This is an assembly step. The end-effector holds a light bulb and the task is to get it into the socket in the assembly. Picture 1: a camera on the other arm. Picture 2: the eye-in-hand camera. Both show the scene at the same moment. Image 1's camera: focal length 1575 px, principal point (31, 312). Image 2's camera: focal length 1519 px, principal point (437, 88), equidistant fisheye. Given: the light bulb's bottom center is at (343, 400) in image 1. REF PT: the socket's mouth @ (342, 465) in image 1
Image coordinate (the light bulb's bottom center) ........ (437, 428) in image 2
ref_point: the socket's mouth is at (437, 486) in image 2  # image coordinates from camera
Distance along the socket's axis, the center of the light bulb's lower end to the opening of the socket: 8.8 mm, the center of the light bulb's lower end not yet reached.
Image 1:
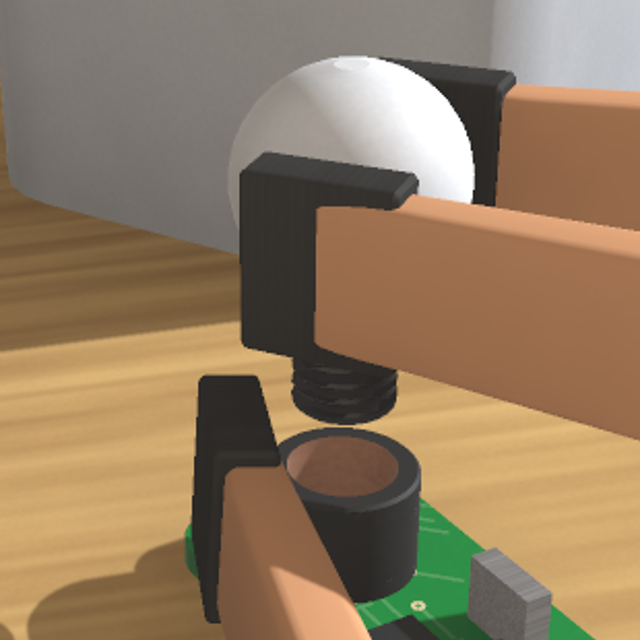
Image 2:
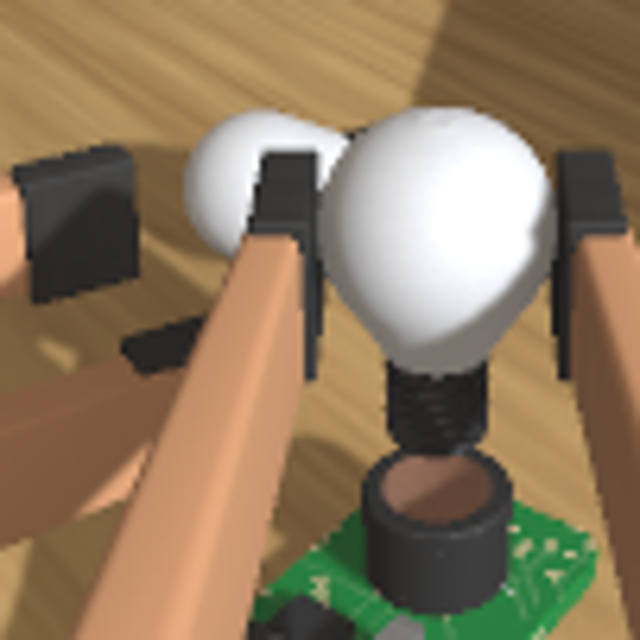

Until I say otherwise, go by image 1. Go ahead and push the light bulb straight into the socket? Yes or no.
Yes. It's lined up and straight, so push it straight in.
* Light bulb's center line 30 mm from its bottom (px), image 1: (349, 151)
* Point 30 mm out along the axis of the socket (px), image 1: (347, 228)
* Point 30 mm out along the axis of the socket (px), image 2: (437, 272)
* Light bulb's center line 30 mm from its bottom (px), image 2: (437, 201)
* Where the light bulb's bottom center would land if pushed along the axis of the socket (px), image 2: (437, 486)
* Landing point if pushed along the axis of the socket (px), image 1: (342, 465)
